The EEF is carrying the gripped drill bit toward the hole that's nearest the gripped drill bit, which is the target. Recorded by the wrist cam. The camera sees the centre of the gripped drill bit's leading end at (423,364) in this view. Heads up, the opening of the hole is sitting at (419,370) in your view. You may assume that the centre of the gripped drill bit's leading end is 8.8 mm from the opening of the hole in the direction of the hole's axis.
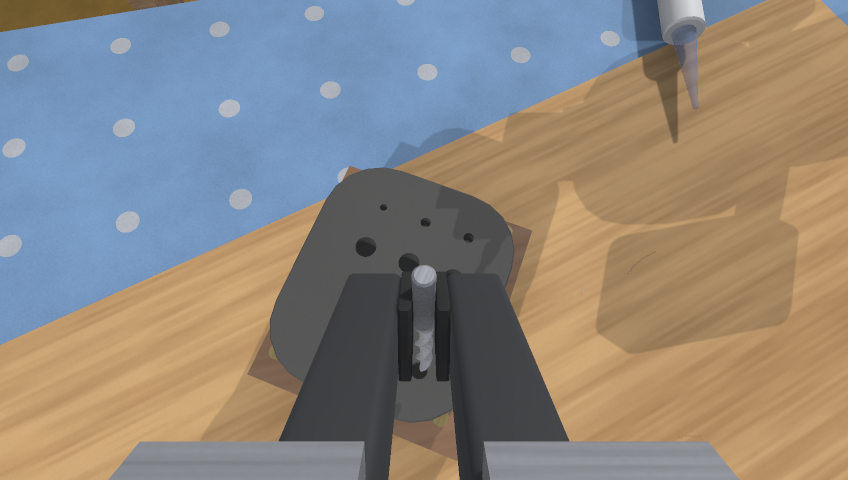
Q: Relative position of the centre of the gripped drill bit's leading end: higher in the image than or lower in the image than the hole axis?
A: higher

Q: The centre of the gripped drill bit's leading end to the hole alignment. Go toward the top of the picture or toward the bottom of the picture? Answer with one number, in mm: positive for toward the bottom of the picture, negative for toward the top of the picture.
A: 1.1

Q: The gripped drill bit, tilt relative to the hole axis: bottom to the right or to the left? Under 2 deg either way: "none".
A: none

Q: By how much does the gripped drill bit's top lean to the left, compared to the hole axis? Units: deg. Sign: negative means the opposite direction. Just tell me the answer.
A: 1

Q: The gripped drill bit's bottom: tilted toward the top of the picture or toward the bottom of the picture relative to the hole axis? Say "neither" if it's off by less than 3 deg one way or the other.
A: down

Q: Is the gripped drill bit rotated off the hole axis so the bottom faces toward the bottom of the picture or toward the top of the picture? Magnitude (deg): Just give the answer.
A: 10 deg down

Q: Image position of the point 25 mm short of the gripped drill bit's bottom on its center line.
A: (423,334)

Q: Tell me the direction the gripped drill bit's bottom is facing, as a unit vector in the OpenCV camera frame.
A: [0.00, 0.50, 0.86]

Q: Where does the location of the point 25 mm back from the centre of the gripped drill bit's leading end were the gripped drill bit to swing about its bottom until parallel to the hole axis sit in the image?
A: (426,353)

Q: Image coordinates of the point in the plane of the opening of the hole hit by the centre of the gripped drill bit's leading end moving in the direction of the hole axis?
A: (423,366)

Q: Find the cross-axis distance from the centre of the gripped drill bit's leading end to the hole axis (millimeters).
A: 1.7
